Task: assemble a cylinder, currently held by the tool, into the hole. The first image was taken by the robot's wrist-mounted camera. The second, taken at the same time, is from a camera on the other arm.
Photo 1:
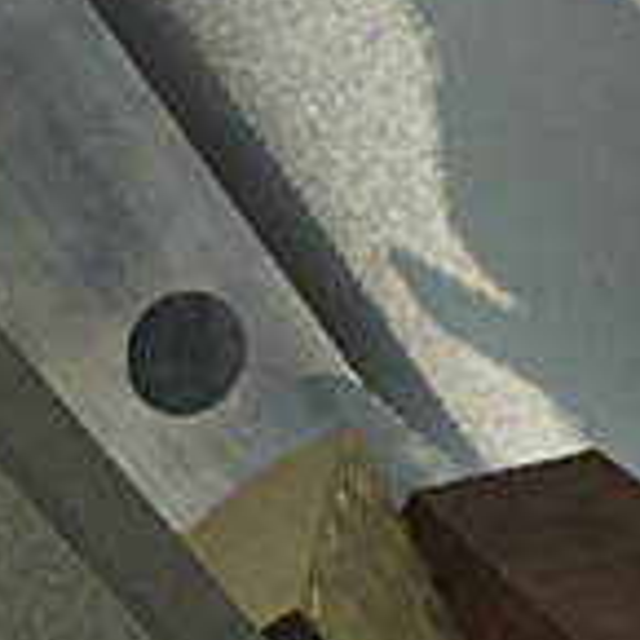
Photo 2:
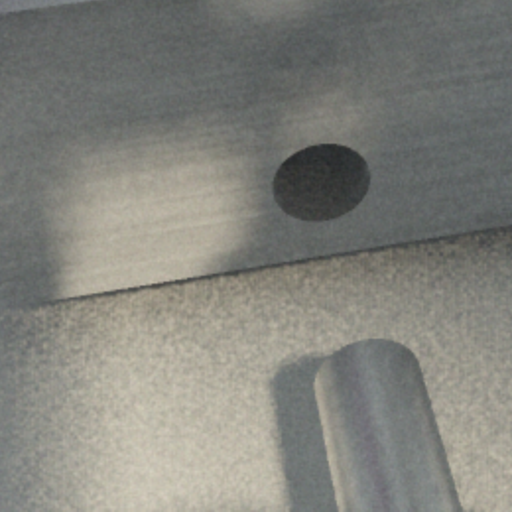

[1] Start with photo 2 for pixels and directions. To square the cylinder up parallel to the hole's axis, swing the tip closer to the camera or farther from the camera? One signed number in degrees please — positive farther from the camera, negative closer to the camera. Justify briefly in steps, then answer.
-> Tip at (365, 370)
10 mm back along its center line: (386, 455)
If it were straight, that would be at (386, 459)
The difference has a component of 3.9 px closer to the camera
At about 7.54 px/mm, that's 3.9 / 7.54 = 0.5 mm
Its rear end leans asin(0.5 / 10) = 3° that way, so its tip points farther from the camera
Answer: -3
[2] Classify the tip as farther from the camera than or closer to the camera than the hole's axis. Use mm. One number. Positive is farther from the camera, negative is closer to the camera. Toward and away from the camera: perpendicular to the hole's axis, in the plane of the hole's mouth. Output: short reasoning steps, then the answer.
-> Photo 2: tip at (365, 370), hole at (321, 183)
Photo 1: tip at (312, 434), hole at (186, 354)
Let g be the gap along the axis, d the offset away from photo 2's camera, and s the offset to the right in photo 2
s ≈ -0.1 mm
In photo 2 it looks 17.7 mm out along the axis: 0.66 g + 0.75 d = 17.7
In photo 1 it looks -1.1 mm across the axis (down is positive): -0.99 d - 0.11 s = -1.1
Solving: g = 25.5 mm, d = 1.1 mm
Answer: 1.1
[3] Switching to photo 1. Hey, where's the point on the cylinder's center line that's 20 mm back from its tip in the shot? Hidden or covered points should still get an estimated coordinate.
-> (417, 534)
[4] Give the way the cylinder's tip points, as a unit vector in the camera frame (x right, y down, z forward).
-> [-0.30, -0.43, 0.85]
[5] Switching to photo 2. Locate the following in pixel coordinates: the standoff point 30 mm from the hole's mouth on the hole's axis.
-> (373, 400)
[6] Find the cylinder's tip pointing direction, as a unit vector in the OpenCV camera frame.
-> [-0.16, -0.44, 0.88]
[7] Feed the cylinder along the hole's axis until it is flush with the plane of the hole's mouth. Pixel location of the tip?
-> (322, 191)
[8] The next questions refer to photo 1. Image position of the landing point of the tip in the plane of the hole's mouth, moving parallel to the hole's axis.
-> (196, 345)
